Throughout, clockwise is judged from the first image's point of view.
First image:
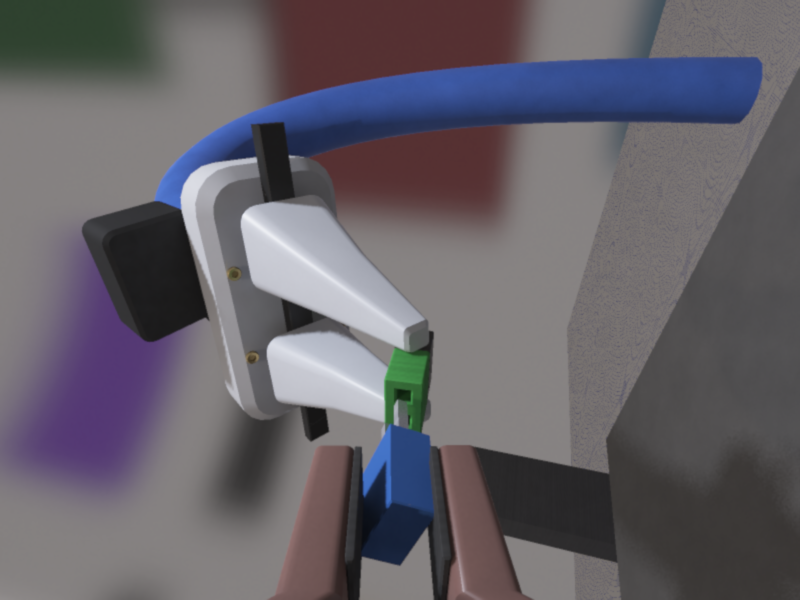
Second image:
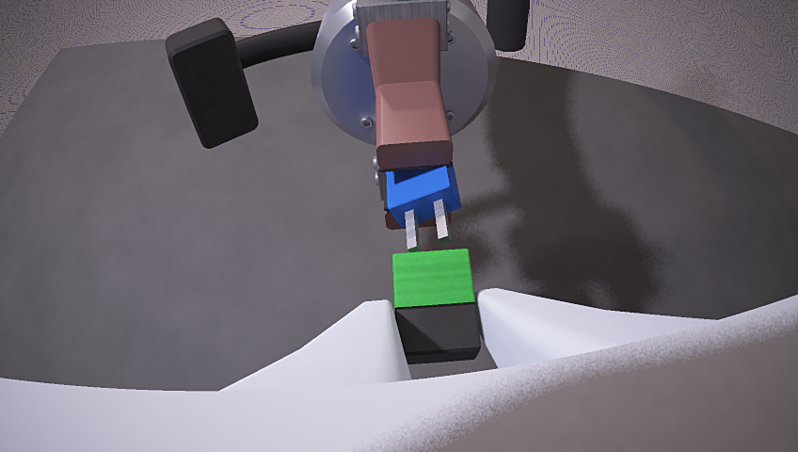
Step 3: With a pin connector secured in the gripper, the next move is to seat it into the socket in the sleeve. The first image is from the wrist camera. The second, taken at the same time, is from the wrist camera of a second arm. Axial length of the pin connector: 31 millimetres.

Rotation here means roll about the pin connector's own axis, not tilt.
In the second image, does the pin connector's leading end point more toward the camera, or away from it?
toward

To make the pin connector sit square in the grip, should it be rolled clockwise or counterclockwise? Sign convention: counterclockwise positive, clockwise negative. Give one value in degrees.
+22

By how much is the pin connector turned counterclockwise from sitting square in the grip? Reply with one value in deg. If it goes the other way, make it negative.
-22

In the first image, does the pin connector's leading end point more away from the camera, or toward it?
away
